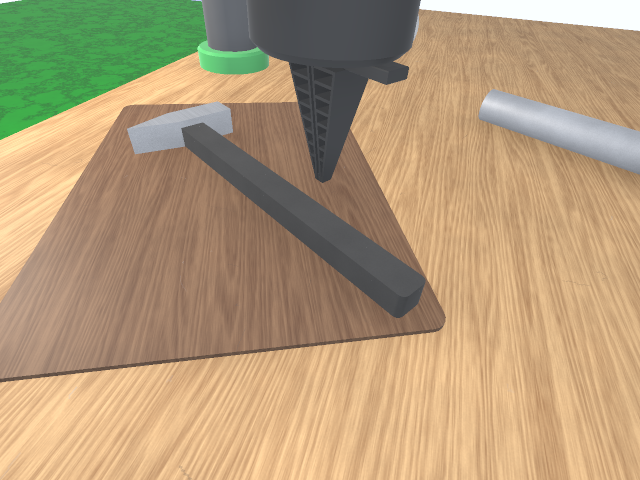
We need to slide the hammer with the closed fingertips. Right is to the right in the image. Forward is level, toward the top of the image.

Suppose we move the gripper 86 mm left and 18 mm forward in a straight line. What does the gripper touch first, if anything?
The hammer
